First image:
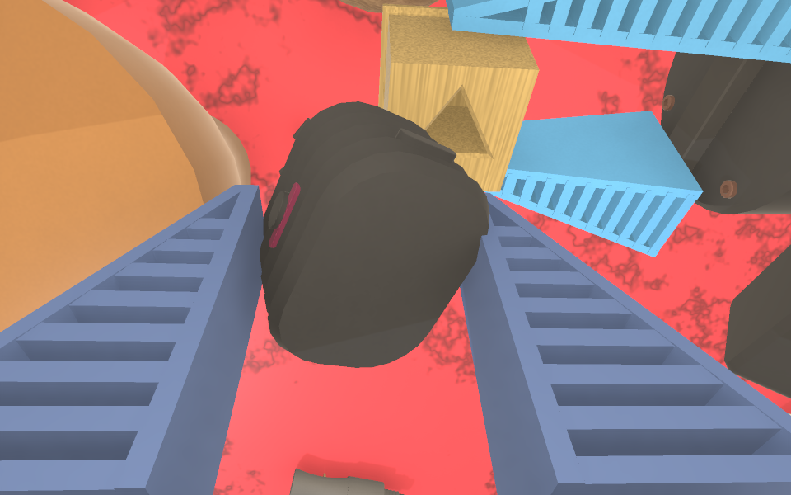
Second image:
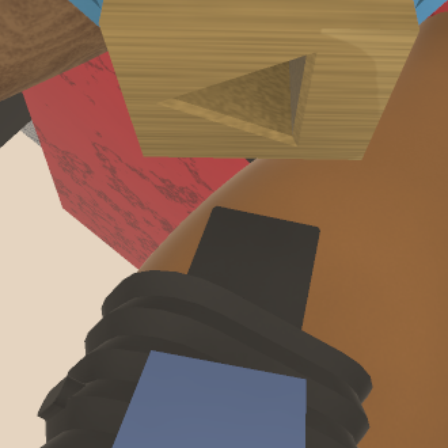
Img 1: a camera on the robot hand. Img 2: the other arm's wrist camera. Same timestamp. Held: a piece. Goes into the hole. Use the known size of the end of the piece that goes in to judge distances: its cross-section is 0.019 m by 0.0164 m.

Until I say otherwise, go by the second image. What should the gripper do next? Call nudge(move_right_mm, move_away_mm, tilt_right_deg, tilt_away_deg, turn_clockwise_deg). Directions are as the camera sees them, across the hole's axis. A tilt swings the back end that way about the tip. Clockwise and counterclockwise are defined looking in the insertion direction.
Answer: nudge(-1.4, -30.2, 14, 17, -27)
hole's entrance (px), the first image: (452, 135)
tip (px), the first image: (326, 161)
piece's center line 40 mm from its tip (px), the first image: (374, 261)
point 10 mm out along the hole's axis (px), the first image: (456, 162)
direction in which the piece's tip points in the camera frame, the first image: [-0.32, -0.56, 0.77]
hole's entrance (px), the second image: (256, 105)
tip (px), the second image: (265, 234)
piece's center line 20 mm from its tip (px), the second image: (236, 339)
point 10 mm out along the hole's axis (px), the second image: (256, 170)
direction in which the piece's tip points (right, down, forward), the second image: [0.24, -0.65, 0.72]
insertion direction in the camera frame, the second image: [0.00, -0.86, 0.52]
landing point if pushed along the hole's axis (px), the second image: (265, 192)
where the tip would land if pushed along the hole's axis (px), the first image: (328, 139)

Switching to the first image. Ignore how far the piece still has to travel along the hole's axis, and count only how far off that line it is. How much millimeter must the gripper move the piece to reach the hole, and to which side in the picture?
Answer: 30.2 mm to the right

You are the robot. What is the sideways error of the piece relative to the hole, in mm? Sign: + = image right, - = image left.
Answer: -30.2 mm
